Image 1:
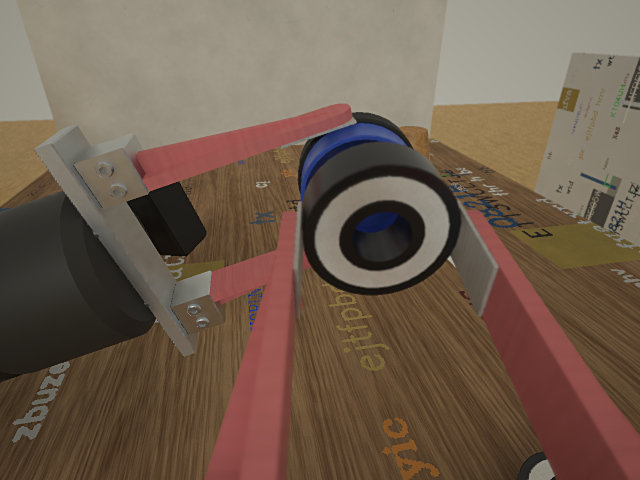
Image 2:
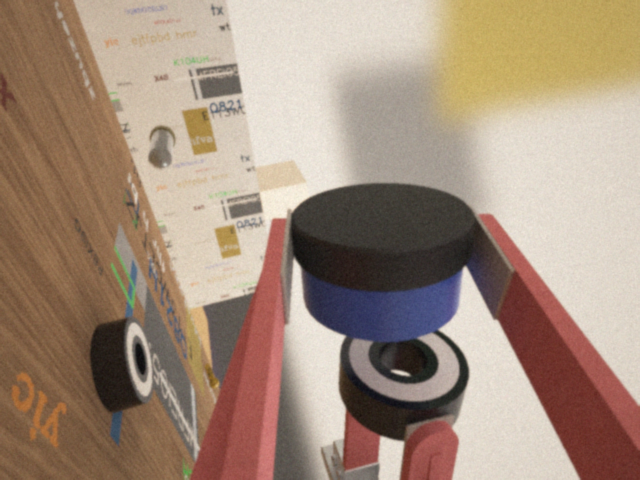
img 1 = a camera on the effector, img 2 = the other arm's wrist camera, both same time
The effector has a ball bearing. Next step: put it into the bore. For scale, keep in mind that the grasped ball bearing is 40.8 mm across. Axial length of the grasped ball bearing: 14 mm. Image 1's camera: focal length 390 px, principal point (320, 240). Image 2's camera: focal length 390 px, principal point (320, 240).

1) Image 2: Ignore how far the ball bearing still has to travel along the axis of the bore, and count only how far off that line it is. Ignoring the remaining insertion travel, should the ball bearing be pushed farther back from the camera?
No.

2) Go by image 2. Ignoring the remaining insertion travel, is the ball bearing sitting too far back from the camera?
Yes.

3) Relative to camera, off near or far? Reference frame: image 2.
Far

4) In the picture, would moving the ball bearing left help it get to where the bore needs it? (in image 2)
Yes

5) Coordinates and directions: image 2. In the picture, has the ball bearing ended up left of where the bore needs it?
No

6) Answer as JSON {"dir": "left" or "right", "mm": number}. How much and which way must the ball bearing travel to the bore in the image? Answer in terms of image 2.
{"dir": "left", "mm": 7}

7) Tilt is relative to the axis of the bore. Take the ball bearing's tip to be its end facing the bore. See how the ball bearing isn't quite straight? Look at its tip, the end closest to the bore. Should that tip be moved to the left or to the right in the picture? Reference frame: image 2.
Left

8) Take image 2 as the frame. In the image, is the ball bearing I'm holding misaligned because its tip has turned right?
Yes
